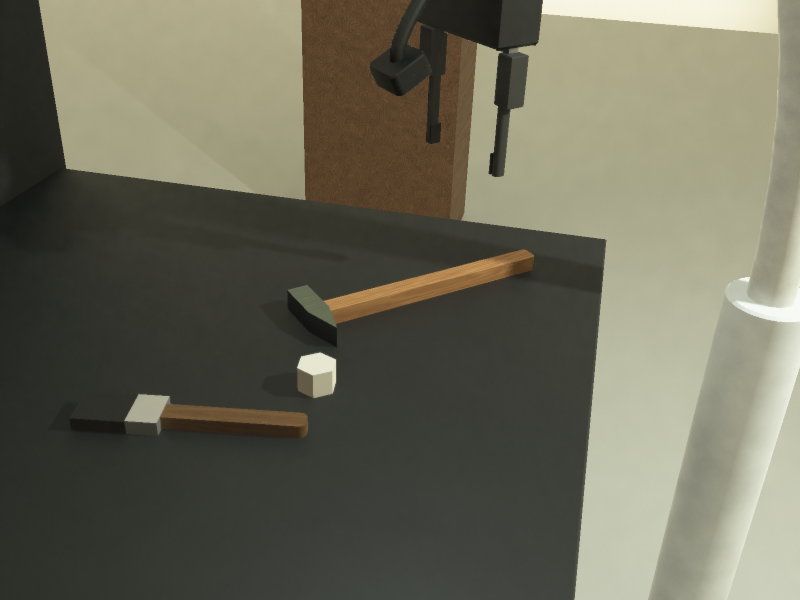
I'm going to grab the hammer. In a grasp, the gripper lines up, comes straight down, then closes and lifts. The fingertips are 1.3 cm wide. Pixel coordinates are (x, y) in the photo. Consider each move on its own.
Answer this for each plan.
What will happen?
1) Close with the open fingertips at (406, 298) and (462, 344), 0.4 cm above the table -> A finger hits the hammer on the way in.
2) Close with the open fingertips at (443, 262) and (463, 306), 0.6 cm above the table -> It swings in the fingers, since they grip too far from its center of mass.
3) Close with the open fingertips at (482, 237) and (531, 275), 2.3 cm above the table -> The fingers miss it, and close on air.
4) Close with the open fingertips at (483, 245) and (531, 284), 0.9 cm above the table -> It swings in the fingers, since they grip too far from its center of mass.
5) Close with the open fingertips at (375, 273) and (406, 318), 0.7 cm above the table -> It swings in the fingers, since they grip too far from its center of mass.
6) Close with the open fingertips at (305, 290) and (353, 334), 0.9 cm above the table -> It's held firmly, and lifts cleanly.
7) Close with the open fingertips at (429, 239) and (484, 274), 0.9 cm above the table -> A finger hits the hammer on the way in.
